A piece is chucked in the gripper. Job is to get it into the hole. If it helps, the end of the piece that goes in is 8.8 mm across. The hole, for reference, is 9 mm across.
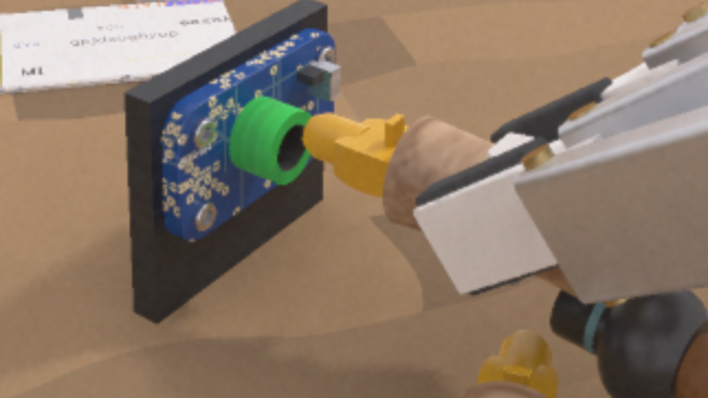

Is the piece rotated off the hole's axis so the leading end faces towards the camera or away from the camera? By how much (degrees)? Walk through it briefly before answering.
Leading end at [312, 131]
20 mm back along its center line: [403, 165]
If it were straight, that would be at [403, 165]
The difference has a component of 0.0 px towards the camera
At about 2.46 px/mm, that's 0.0 / 2.46 = 0.0 mm
Its tail end leans asin(0.0 / 20) = 0° that way
Answer: 0 degrees
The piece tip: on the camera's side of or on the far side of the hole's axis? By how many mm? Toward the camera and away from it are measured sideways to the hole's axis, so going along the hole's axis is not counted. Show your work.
Leading end at [312, 131], hole at [292, 147]
Gap along the axis ≈ 3.7 mm
Pushed straight in, it lands at [297, 125]
Its miss has a component of 3.8 px towards the camera
Scale that way ≈ 2.73 px/mm
Offset = 3.8 / 2.73 = 1.4 mm
Answer: 1.4 mm to the camera's side
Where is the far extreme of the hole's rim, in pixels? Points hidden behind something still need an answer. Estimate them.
[303, 151]
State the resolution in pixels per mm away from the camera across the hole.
2.7
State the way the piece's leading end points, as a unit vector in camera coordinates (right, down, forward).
[-0.83, -0.24, 0.50]
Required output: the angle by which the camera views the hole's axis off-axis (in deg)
59
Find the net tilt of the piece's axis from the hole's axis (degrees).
0
